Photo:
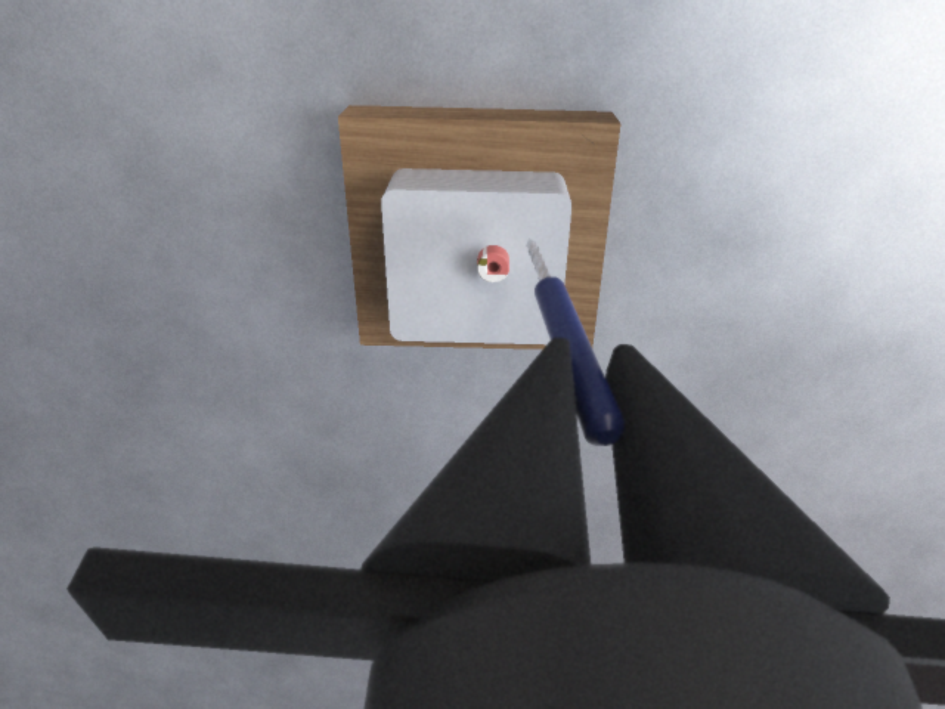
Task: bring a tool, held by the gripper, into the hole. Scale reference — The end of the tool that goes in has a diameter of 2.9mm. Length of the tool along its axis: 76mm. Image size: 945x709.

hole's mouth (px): x=493, y=268
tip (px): x=529, y=238
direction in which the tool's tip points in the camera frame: [-0.12, -0.56, 0.82]
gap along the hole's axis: 6 mm
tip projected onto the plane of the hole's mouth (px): x=528, y=229
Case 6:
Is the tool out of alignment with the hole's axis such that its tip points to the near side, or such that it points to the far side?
near side
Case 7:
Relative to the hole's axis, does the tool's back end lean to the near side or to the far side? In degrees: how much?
4 degrees to the far side
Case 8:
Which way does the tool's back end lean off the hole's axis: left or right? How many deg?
7 degrees right
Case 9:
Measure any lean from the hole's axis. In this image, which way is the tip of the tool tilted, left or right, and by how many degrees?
Left, 7 degrees
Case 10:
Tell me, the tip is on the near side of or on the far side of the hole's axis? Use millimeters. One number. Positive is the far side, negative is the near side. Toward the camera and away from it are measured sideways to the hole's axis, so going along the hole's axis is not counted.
-11
